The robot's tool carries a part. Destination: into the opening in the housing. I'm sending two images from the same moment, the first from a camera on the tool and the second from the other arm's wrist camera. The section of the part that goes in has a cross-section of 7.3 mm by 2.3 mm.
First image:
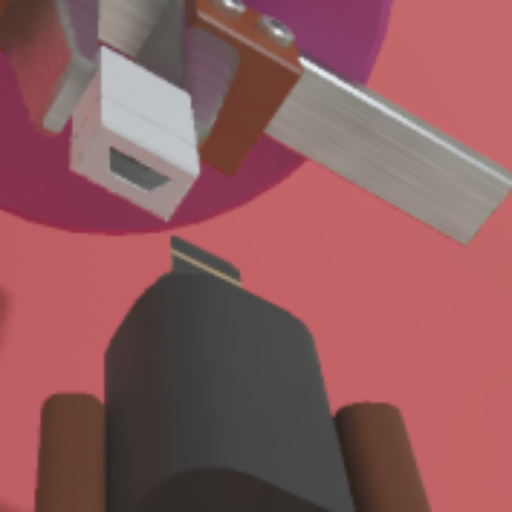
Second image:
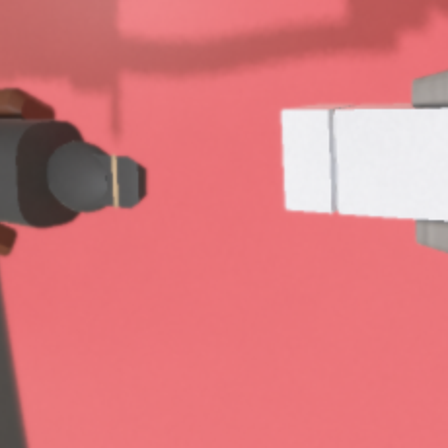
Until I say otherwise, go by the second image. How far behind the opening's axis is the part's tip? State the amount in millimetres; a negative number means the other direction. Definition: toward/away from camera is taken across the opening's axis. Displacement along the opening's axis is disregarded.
-3.3
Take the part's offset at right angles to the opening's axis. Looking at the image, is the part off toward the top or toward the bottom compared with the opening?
It's off toward the bottom of the image.
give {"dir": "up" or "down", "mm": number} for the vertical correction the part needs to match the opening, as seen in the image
{"dir": "up", "mm": 4.5}
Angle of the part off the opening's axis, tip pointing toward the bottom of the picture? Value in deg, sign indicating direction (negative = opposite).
0
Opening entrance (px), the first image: [134, 172]
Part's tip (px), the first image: [198, 256]
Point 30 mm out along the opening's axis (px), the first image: [140, 311]
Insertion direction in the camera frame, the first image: [0.01, -0.55, 0.83]
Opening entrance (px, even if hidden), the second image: [296, 156]
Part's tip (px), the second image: [142, 182]
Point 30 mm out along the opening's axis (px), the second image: [123, 148]
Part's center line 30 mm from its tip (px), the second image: [7, 169]
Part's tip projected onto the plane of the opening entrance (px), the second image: [279, 192]
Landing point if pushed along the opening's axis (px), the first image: [186, 158]
